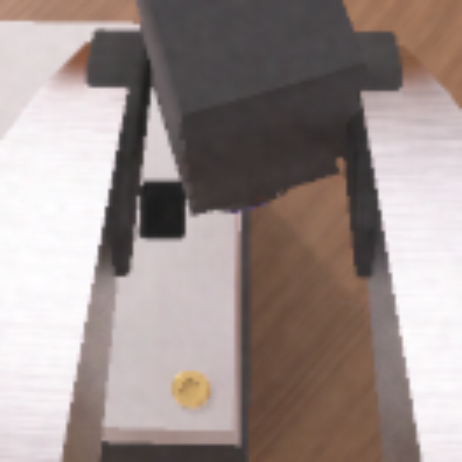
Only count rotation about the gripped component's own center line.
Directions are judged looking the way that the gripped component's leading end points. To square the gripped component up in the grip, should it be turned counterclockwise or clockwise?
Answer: Clockwise

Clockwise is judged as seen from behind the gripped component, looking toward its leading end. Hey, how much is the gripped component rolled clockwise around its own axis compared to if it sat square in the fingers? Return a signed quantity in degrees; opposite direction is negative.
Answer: -17
